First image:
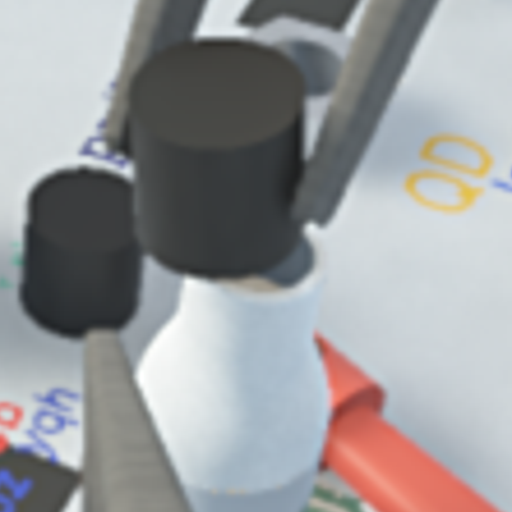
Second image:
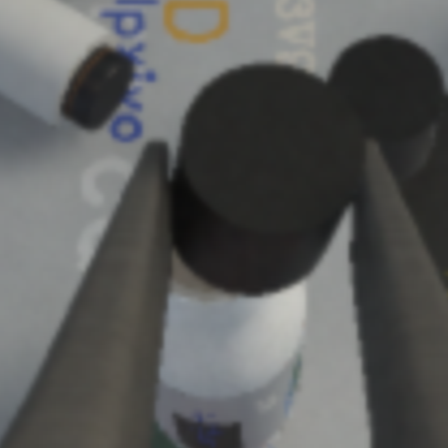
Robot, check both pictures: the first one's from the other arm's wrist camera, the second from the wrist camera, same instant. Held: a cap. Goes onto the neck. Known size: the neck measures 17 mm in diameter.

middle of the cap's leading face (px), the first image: (220,225)
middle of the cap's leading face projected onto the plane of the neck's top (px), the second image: (249,226)

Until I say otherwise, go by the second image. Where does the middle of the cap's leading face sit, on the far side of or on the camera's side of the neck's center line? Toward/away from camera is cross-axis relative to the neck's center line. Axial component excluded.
far side

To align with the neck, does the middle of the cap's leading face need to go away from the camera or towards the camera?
towards
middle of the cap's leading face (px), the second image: (249,217)
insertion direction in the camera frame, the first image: [-0.04, 0.70, 0.72]
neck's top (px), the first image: (259,252)
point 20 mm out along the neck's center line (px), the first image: (282,131)
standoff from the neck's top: 3.6 mm
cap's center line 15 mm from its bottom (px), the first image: (218,132)
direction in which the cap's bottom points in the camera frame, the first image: [0.09, 0.71, 0.69]

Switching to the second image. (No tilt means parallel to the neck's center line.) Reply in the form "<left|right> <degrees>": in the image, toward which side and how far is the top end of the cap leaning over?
right 8
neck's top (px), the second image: (208,238)

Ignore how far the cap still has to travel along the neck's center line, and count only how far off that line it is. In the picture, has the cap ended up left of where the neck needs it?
No

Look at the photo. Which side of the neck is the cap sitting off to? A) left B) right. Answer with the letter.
B
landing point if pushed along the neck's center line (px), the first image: (217,245)
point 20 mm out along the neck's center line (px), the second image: (202,179)
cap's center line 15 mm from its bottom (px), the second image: (265,168)
